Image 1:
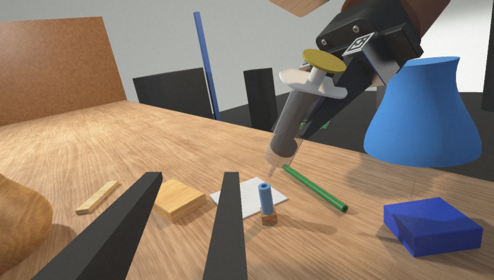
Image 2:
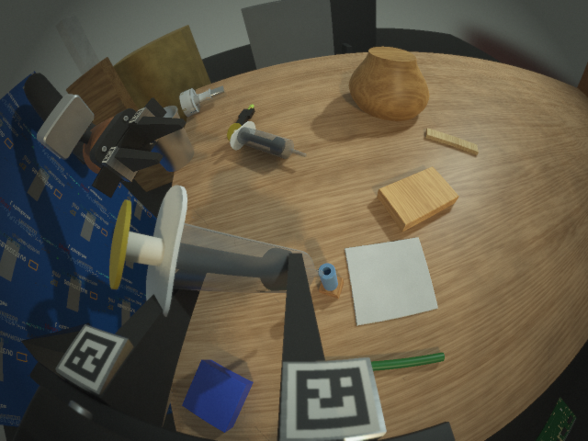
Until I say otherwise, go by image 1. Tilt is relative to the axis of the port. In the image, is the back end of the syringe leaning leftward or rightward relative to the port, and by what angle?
Rightward, 22°
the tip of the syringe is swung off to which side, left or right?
left
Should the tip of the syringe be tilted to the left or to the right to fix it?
The tip should be tilted to the right.
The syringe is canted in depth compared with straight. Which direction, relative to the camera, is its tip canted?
Away from the camera
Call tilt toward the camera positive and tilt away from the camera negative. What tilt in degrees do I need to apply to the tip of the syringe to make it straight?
+20°
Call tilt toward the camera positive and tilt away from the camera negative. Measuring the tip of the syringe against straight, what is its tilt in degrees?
-20°
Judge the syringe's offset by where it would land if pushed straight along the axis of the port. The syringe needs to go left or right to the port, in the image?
Left
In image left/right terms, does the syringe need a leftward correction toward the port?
Yes
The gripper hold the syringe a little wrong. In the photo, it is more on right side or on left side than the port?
Right side
